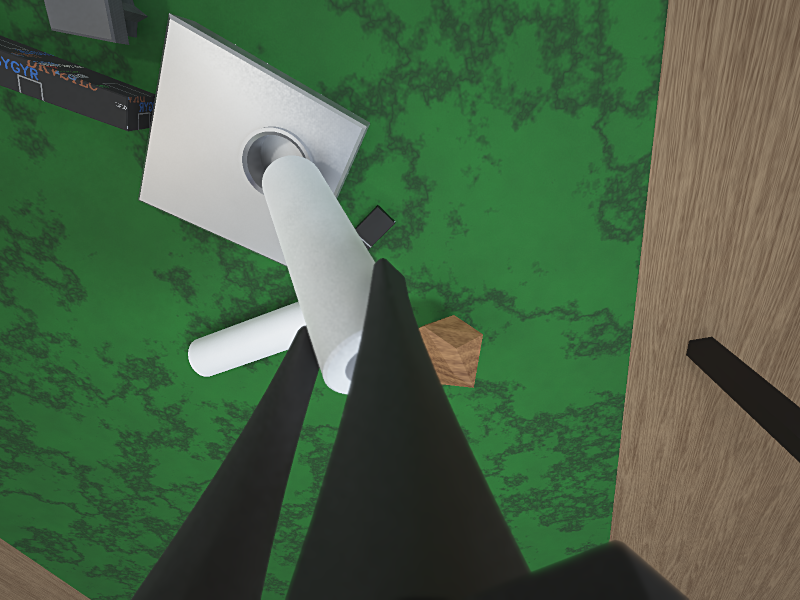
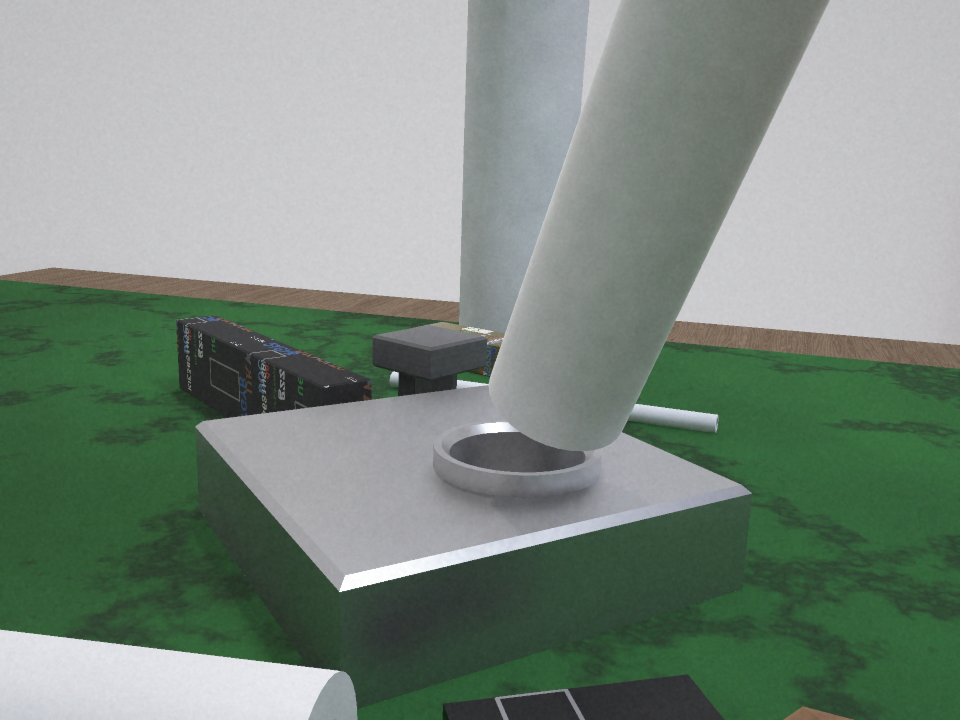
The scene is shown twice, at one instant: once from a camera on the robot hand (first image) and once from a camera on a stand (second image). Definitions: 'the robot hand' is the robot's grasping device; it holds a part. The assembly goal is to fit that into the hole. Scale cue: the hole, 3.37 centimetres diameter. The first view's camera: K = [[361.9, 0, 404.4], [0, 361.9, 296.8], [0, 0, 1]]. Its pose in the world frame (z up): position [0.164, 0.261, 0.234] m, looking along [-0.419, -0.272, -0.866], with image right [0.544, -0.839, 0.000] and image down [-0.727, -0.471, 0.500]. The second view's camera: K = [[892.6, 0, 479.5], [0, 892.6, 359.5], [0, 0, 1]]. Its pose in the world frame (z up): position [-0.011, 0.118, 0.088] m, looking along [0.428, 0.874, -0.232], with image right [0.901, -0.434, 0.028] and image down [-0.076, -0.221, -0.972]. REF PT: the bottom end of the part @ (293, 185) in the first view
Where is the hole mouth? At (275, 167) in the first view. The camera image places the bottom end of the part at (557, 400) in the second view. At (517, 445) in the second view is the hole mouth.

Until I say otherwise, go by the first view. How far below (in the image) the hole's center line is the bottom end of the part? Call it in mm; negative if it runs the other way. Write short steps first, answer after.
Tip at (293, 185), hole at (275, 167)
Gap along the axis ≈ 15.4 mm
Pushed straight in, it lands at (300, 179)
Its miss has a component of 12.2 px toward the bottom of the picture
Scale that way ≈ 1.81 px/mm
Offset = 12.2 / 1.81 = 6.7 mm
Final answer: 6.7

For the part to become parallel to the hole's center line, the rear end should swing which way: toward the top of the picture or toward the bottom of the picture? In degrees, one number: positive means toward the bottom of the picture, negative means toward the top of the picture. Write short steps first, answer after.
Tip at (293, 185)
50 mm back along its center line: (315, 232)
If it were straight, that would be at (262, 212)
The difference has a component of 24.3 px toward the bottom of the picture
At about 2.22 px/mm, that's 24.3 / 2.22 = 10.9 mm
Its rear end leans asin(10.9 / 50) = 13° that way, so its tip points toward the top of the picture
Final answer: -13

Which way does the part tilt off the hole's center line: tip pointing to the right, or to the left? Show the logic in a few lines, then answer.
Tip at (293, 185)
50 mm back along its center line: (315, 232)
If it were straight, that would be at (262, 212)
The difference has a component of 45.3 px to the right
At about 2.26 px/mm, that's 45.3 / 2.26 = 20.0 mm
Its rear end leans asin(20.0 / 50) = 24° that way, so its tip points to the left
Final answer: left

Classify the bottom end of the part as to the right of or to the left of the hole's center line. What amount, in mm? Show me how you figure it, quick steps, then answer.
Tip at (293, 185), hole at (275, 167)
Gap along the axis ≈ 15.4 mm
Pushed straight in, it lands at (300, 179)
Its miss has a component of 23.1 px to the right
Scale that way ≈ 1.72 px/mm
Offset = 23.1 / 1.72 = 13.4 mm
Final answer: right, 13.4 mm

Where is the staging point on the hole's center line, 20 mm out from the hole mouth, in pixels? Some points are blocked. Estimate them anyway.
(263, 174)

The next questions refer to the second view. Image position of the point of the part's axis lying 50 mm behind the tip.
(634, 212)

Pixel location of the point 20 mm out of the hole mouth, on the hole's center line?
(520, 366)

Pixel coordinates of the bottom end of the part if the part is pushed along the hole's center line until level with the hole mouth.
(553, 463)

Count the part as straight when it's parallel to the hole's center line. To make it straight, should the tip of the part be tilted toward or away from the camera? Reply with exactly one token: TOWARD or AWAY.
TOWARD

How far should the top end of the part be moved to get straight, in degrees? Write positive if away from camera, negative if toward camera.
+23°
